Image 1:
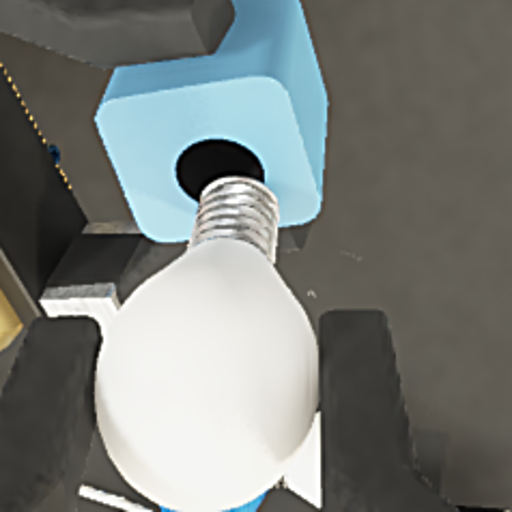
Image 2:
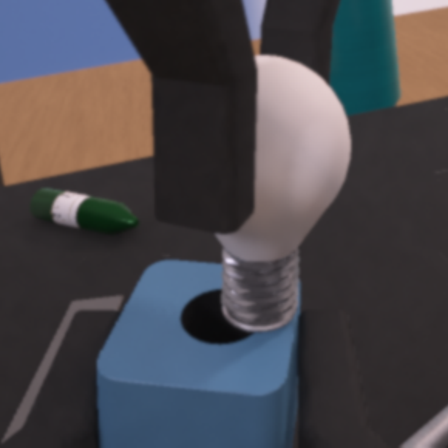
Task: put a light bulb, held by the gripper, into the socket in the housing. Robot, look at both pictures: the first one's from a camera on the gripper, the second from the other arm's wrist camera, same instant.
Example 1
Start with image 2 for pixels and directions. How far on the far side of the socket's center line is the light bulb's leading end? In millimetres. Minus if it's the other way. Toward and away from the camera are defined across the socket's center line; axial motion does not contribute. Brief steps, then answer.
Image 2: leading end at (259, 308), socket at (222, 314)
Image 1: leading end at (239, 205), socket at (219, 174)
Let g be the gap along the axis, d the offset away from image 2's camera, and s the offset to the right in image 2
s ≈ 6.7 mm
In image 2 it looks 0.8 mm out along the axis: 0.8 g + 0.6 d - 0.02 s = 0.8
In image 1 it looks 4.3 mm out along the axis: 0.68 g - 0.42 d + 0.6 s = 4.3
Solving: g = 0.8 mm, d = 0.6 mm
=> 0.6
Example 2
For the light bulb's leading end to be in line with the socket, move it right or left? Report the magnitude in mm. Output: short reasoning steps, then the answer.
Leading end at (259, 308), socket at (222, 314)
Gap along the axis ≈ 0.7 mm
Pushed straight in, it lands at (259, 311)
Its miss has a component of 37.2 px right
Scale that way ≈ 5.53 px/mm
Offset = 37.2 / 5.53 = 6.7 mm
=> 6.7 mm left
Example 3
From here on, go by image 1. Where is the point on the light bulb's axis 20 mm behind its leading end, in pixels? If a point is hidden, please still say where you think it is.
(222, 304)
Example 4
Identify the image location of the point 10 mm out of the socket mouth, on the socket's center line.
(210, 219)
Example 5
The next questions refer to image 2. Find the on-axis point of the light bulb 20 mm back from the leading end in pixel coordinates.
(261, 206)
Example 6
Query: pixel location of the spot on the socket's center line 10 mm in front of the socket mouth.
(222, 264)
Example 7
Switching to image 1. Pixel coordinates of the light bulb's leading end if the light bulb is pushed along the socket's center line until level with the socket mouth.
(240, 202)
